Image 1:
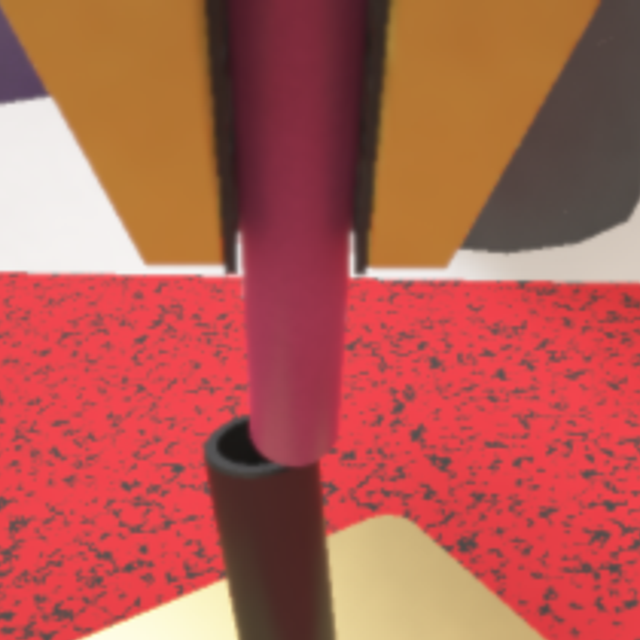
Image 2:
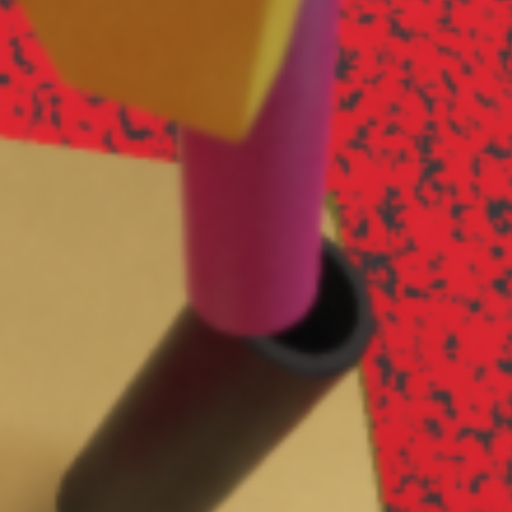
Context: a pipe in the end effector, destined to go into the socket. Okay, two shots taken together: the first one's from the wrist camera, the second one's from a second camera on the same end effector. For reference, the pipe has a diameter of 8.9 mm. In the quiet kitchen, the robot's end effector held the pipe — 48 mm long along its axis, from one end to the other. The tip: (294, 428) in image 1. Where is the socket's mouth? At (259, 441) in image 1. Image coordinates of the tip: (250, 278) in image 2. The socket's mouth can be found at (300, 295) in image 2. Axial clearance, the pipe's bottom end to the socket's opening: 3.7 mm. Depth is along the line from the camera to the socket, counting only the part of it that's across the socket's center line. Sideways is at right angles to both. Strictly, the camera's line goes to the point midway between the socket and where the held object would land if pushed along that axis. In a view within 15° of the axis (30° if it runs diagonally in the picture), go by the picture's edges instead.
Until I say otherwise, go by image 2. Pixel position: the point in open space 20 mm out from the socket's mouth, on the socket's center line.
(444, 121)
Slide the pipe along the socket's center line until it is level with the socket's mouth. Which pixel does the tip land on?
(228, 307)
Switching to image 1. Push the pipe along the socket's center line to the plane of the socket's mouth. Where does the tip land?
(298, 460)
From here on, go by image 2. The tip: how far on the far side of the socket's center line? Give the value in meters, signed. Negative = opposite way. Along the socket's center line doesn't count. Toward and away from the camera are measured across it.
-0.0049
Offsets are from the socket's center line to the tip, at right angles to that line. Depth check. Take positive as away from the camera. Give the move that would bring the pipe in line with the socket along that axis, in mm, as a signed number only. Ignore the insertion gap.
+4.9
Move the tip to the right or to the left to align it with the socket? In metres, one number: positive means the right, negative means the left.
+0.0034
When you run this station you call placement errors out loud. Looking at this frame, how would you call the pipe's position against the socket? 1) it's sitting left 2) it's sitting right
1
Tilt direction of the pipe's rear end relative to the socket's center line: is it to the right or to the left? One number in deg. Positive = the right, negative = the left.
-21
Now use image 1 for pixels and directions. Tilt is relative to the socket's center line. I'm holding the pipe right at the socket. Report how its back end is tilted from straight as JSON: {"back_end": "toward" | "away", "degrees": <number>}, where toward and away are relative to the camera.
{"back_end": "toward", "degrees": 23}
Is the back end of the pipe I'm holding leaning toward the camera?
Yes.
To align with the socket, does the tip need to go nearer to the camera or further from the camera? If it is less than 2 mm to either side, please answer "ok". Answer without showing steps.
further
